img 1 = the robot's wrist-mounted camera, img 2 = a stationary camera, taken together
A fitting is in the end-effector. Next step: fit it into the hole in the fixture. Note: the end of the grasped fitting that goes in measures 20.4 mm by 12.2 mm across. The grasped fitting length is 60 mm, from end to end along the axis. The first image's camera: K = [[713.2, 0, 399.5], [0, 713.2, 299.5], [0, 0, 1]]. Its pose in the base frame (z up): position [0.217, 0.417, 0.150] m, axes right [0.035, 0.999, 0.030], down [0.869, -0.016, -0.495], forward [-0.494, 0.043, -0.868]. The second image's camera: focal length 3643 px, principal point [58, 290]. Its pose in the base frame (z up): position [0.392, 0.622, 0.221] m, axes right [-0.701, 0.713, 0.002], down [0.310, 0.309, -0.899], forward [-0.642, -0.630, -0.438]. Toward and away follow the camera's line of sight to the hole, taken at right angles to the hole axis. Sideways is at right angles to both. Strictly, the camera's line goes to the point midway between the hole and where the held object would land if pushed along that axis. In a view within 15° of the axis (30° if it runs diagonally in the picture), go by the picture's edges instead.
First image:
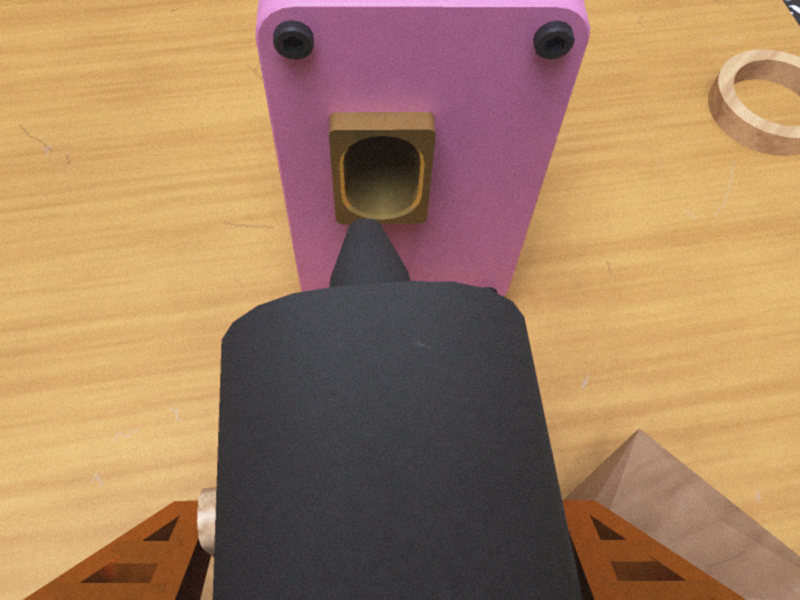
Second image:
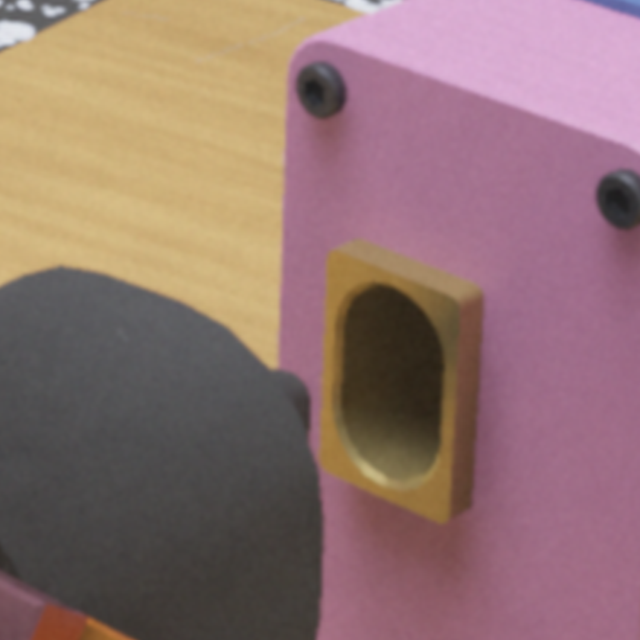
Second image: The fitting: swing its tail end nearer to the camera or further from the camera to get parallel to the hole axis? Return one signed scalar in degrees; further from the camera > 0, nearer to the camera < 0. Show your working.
If it were straight, the fitting would be seen about 48° from end-on
It's seen about 45° from end-on
Its tail end leans 48 - 45 = 3° nearer to the camera, so its tip points further from the camera
Answer: 3

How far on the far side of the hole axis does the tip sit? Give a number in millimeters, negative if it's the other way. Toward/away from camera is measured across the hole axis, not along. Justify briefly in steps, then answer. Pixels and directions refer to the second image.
The second image: tip at [289, 411], hole at [387, 386]
The first image: tip at [365, 234], hole at [381, 181]
Let g be the gap along the axis, d the offset away from the second image's camera, and s the offset downward in the second image
s ≈ -2.2 mm
In the second image it looks 9.7 mm out along the axis: 0.72 g + 0.69 d = 9.7
In the first image it looks -3.0 mm across the axis (right is positive): -0.79 d + 0.61 s = -3.0
Solving: g = 11.5 mm, d = 2.1 mm
Answer: 2.1

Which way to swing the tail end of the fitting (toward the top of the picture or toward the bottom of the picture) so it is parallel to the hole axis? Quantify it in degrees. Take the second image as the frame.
Up, 2°

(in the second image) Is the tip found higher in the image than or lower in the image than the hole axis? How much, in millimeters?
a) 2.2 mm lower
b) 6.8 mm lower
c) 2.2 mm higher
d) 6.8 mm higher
c

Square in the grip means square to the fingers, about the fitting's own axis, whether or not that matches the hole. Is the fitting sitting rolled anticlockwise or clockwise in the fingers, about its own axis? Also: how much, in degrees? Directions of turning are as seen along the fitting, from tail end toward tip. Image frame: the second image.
0°

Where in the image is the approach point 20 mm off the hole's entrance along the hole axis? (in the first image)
[384, 279]

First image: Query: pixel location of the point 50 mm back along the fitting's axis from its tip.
[391, 549]

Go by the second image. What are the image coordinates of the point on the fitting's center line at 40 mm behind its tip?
[18, 563]

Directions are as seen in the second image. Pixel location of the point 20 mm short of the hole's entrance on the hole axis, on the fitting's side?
[253, 454]

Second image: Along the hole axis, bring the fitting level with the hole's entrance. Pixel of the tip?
[364, 374]

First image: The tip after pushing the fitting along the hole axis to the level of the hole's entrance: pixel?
[364, 179]

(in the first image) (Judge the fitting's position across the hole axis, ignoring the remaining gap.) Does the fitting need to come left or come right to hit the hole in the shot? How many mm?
Right, 3.0 mm

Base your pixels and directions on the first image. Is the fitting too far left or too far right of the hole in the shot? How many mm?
Left, 3.0 mm
